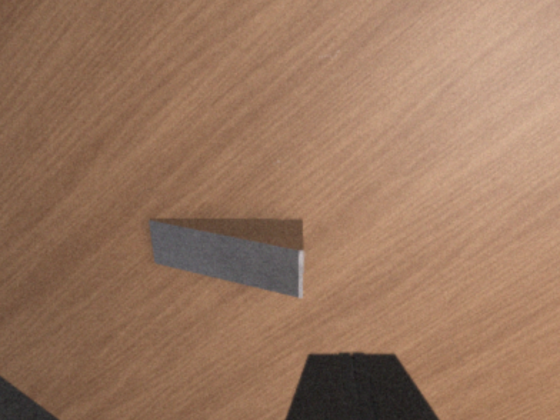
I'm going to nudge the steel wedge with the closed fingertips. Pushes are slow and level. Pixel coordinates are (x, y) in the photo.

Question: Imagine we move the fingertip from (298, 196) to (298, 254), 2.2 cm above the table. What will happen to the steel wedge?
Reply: It slides, and turns clockwise by about 15° (seen from above).
